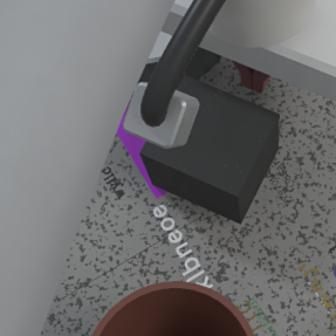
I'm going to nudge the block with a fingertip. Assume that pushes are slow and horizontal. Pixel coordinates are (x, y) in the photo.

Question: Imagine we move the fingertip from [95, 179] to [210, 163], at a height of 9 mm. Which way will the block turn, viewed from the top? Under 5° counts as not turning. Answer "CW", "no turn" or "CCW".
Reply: CCW
